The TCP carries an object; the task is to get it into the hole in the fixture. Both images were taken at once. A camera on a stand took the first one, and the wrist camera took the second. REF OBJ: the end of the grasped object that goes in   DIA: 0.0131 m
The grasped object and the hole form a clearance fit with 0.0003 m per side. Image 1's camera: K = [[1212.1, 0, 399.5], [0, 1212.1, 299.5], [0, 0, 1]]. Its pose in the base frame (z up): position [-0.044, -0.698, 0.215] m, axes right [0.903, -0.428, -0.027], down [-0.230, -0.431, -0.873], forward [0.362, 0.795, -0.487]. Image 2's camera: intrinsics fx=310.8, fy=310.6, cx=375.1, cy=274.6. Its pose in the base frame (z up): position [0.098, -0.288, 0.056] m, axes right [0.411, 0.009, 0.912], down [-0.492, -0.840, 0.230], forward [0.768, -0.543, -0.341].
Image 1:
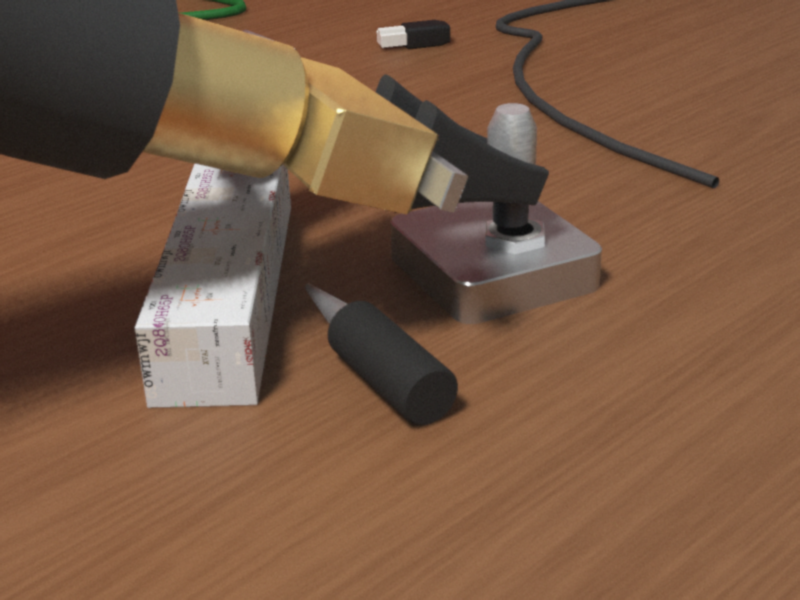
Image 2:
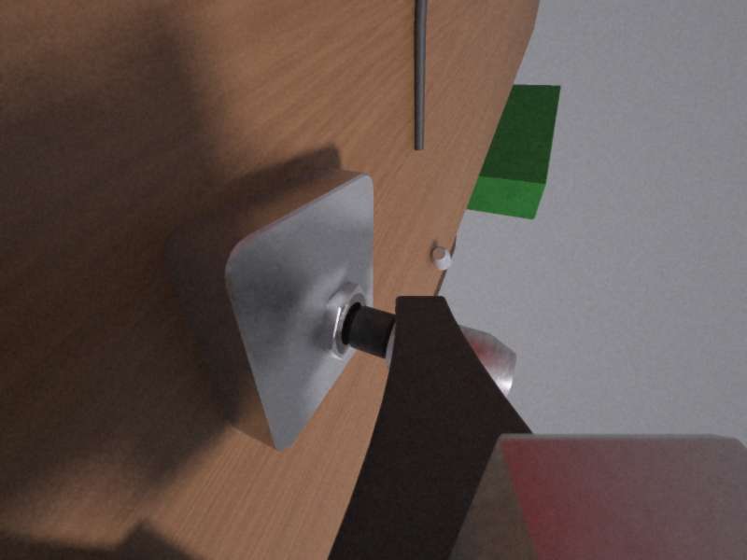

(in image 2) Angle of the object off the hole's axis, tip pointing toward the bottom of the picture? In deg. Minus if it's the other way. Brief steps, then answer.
Tip at (353, 324)
30 mm back along its center line: (452, 356)
If it were straight, that would be at (452, 356)
The difference has a component of 0.0 px toward the bottom of the picture
At about 3.78 px/mm, that's 0.0 / 3.78 = 0.0 mm
Its back end leans asin(0.0 / 30) = 0° that way
Final answer: 0
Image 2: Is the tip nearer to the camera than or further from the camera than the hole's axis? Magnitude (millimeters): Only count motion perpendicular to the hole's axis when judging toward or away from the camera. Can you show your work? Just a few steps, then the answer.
Image 2: tip at (353, 324), hole at (352, 323)
Image 1: tip at (510, 224), hole at (515, 228)
Let g be the gap along the axis, d the offset away from image 2's camera, and s the offset downward in image 2
s ≈ 0.3 mm
In image 2 it looks 0.6 mm out along the axis: 0.93 g + 0.37 d = 0.6
In image 1 it looks -1.7 mm across the axis (right is positive): 0.97 d - 0.26 s = -1.7
Solving: g = 1.3 mm, d = -1.7 mm
Final answer: nearer, 1.7 mm
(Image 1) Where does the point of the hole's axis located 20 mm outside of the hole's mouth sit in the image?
(516, 178)
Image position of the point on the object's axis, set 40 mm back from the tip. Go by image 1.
(512, 121)
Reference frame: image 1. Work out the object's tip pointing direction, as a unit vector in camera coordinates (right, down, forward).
[0.03, 0.87, 0.49]
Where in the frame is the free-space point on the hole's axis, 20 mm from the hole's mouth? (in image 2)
(414, 343)
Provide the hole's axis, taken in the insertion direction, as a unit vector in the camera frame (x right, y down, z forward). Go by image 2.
[-0.91, -0.23, 0.34]
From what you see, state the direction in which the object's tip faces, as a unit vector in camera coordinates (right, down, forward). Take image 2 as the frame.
[-0.91, -0.23, 0.34]
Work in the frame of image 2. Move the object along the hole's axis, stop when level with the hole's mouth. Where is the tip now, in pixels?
(349, 323)
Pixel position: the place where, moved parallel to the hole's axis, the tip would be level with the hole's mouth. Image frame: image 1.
(510, 228)
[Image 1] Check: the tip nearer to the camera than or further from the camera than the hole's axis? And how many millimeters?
further, 0.2 mm
